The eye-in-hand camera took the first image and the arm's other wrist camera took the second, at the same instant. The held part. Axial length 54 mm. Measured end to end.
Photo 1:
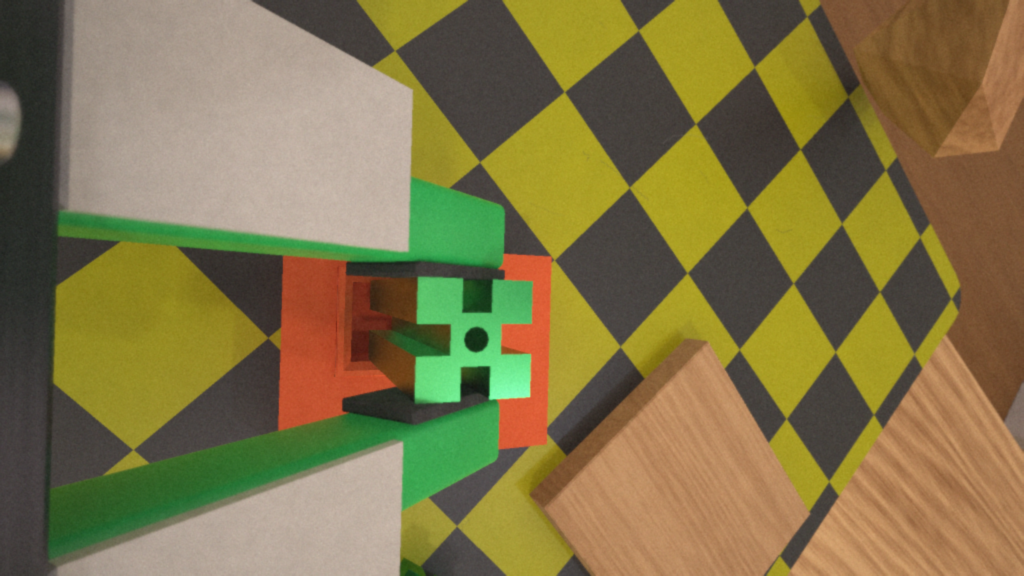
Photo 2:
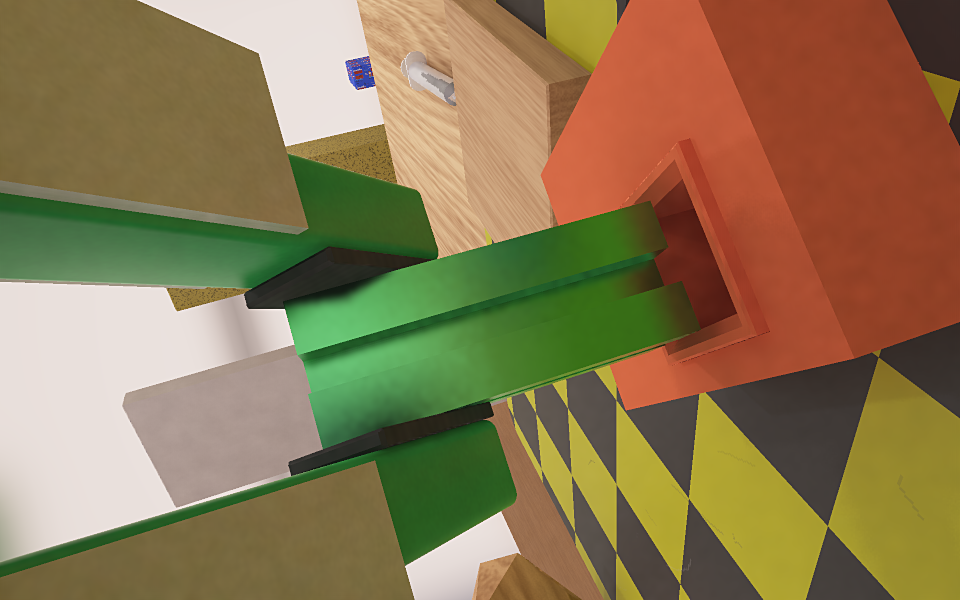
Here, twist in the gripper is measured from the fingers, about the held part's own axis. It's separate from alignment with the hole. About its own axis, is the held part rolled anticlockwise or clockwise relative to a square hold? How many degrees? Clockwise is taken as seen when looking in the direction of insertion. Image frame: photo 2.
0 degrees

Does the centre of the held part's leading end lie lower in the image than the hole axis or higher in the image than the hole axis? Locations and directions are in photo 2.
Lower

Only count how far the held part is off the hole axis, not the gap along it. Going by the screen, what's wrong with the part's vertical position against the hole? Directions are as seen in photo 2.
It's low

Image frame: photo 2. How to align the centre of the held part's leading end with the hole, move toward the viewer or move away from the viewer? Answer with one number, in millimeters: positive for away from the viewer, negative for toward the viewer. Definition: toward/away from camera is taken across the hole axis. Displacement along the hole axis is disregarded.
-3.3

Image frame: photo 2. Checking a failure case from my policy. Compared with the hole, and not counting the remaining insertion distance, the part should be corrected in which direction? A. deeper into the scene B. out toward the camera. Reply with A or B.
B
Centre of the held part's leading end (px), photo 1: [408, 319]
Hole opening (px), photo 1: [393, 322]
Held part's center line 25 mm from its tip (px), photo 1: [432, 326]
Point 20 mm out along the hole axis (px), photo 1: [409, 328]
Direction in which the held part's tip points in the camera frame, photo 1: [-0.39, -0.01, 0.92]
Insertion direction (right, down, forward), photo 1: [-0.39, -0.01, 0.92]
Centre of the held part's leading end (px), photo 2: [649, 282]
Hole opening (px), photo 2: [671, 266]
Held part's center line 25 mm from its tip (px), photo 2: [500, 326]
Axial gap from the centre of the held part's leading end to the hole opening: 2.6 mm
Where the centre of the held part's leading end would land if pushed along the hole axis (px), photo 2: [664, 277]
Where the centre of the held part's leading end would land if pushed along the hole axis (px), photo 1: [406, 319]
